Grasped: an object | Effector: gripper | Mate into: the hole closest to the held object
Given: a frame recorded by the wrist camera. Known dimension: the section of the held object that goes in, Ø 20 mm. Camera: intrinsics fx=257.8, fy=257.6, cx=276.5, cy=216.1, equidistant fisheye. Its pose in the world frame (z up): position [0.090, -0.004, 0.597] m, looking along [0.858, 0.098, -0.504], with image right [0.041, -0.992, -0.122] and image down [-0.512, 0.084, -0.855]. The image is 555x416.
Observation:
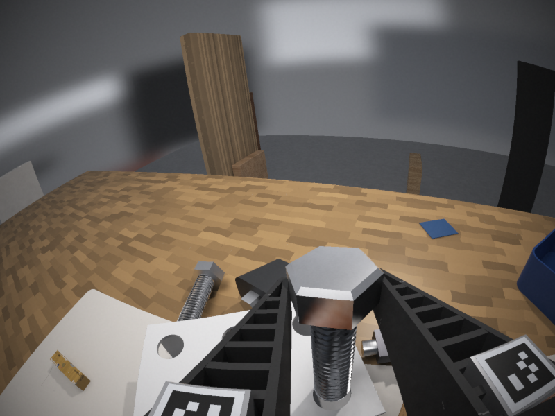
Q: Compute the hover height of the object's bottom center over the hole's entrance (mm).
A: 5

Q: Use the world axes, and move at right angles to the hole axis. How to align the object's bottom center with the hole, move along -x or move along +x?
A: -x

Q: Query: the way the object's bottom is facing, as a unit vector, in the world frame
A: [-0.17, -0.01, -0.99]

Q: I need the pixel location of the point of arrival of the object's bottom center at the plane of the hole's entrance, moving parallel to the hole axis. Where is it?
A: (331, 390)

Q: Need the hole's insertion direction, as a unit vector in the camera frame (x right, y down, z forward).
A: [0.12, 0.85, 0.50]

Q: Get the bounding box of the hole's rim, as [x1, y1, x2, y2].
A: [313, 376, 351, 410]

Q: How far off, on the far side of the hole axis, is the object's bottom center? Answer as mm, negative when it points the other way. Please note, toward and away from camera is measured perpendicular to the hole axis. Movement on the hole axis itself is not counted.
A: +2

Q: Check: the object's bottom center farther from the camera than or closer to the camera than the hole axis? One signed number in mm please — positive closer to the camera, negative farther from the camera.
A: -2

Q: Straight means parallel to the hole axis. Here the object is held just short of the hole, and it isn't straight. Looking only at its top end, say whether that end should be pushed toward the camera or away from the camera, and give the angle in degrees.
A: Toward the camera, 9°

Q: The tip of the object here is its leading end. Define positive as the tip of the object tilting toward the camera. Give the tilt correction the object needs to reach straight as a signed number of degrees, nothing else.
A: -9

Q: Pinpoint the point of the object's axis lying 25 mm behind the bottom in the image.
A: (332, 362)

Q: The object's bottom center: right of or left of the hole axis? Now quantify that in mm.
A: 0 mm

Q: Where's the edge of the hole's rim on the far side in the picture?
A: (334, 376)

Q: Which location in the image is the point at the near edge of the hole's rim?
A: (329, 410)

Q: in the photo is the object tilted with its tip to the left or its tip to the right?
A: right

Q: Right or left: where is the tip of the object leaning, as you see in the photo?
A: right

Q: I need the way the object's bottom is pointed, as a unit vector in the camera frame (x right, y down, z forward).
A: [0.13, 0.93, 0.35]

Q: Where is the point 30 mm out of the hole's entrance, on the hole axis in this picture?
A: (335, 372)

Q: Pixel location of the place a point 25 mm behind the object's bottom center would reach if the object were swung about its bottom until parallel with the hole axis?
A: (334, 369)

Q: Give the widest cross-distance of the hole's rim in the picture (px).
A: 38

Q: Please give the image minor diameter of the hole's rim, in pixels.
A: 33

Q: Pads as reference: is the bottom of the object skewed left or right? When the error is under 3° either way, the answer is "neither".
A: neither

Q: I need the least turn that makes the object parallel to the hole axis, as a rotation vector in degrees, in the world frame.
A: [1, -10, 0]

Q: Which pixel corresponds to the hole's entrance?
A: (332, 393)

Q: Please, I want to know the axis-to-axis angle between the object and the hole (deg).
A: 10
